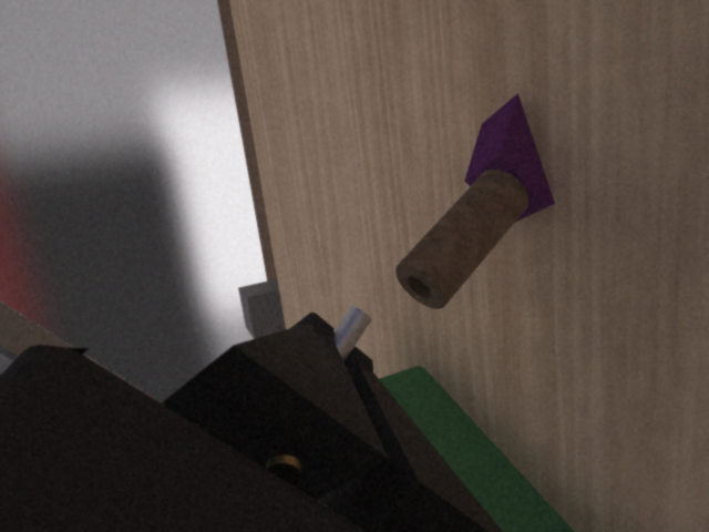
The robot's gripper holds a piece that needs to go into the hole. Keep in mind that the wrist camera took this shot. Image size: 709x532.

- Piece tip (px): x=361, y=313
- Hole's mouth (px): x=419, y=287
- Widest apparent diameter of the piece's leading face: 25 px
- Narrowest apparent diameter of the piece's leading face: 6 px
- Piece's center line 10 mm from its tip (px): x=338, y=347
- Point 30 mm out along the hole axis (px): x=334, y=383
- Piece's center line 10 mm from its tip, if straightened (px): x=334, y=342
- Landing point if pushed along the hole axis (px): x=389, y=282
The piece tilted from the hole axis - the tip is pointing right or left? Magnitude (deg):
8° left
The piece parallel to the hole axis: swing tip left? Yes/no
No
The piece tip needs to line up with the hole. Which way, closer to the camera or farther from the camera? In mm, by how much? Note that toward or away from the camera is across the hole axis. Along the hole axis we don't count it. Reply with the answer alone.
9.7 mm closer
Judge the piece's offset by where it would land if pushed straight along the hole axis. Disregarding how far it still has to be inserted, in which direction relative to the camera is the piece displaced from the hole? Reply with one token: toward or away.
away
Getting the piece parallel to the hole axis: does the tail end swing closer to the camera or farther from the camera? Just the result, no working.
Closer
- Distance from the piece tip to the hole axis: 11.5 mm
